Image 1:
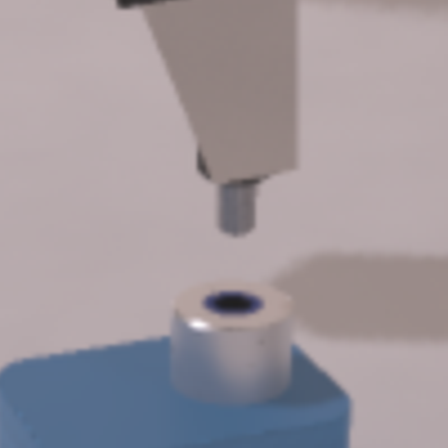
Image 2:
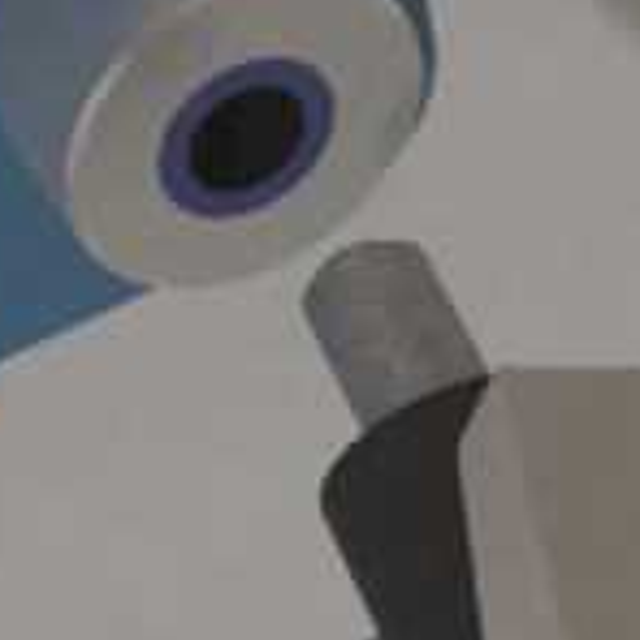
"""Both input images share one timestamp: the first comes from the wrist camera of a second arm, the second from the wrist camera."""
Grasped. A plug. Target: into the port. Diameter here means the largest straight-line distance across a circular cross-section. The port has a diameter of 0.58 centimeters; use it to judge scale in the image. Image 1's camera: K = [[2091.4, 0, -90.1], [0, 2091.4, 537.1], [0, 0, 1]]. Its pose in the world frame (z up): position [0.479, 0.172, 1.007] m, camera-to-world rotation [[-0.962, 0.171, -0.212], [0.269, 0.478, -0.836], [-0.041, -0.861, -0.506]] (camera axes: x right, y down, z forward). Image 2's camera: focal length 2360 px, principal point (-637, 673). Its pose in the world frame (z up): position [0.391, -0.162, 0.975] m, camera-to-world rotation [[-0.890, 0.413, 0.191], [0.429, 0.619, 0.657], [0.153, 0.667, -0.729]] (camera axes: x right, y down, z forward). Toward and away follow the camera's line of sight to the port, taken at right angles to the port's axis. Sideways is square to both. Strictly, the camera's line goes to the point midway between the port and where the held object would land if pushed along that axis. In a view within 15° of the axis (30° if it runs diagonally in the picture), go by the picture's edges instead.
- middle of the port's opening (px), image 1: (232, 303)

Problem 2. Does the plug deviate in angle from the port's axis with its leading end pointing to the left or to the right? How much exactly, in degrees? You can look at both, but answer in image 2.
right, 10°
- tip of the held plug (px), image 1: (235, 228)

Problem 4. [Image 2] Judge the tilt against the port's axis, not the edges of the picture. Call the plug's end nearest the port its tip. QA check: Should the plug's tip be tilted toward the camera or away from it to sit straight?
The tip should be tilted 9° away from the camera.
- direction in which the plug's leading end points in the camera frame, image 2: [-0.14, -0.82, 0.55]
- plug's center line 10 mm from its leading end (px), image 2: (445, 441)
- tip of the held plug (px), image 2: (356, 270)
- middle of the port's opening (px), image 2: (246, 139)
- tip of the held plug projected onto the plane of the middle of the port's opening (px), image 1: (232, 303)
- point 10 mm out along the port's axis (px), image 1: (235, 239)
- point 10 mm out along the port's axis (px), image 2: (340, 250)
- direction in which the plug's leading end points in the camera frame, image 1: [0.09, 0.72, 0.69]
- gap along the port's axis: 11.6 mm
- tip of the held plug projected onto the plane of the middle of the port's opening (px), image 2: (245, 140)
